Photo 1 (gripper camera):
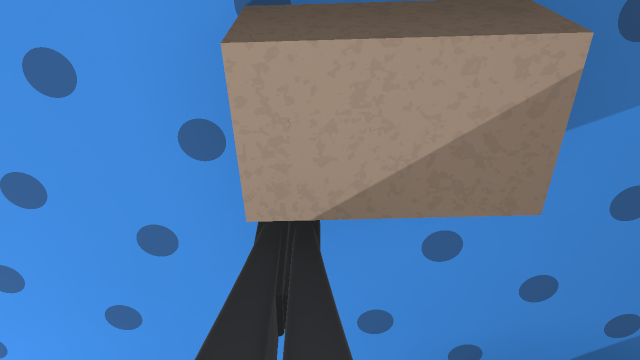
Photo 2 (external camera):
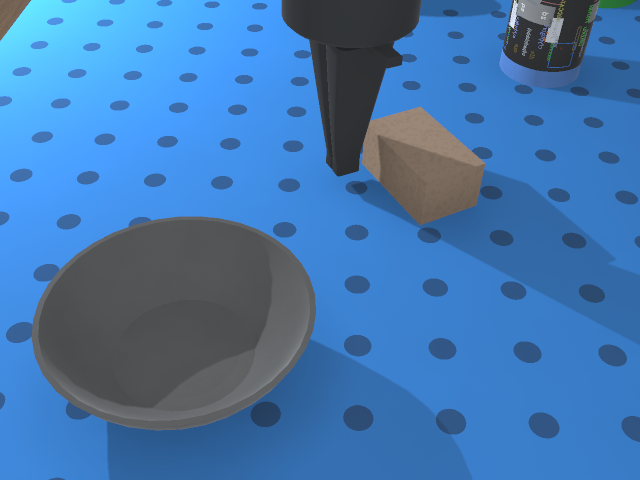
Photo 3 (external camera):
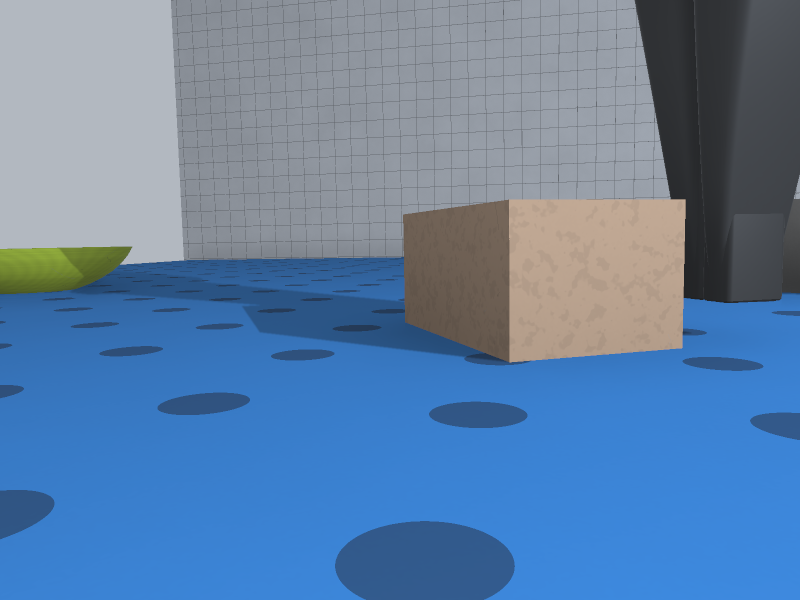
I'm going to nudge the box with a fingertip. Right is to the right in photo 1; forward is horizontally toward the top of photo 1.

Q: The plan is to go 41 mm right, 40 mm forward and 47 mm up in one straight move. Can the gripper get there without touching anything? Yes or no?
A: No
